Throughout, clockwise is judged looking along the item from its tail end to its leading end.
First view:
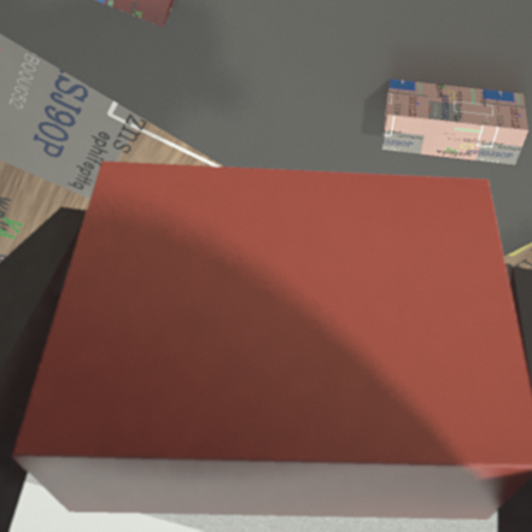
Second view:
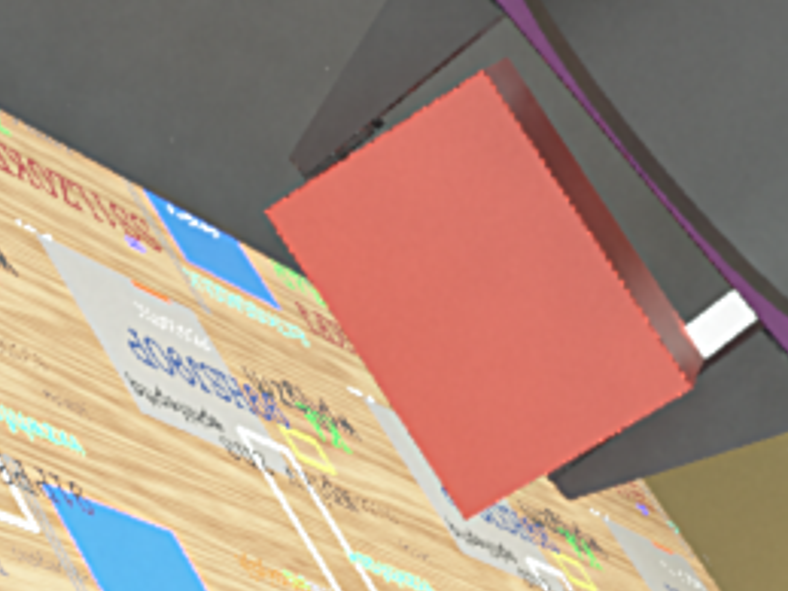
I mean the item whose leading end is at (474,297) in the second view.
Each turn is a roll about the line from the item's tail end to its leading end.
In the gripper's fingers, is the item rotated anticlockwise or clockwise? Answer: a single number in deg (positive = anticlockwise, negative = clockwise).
+6
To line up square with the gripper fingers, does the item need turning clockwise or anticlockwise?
clockwise
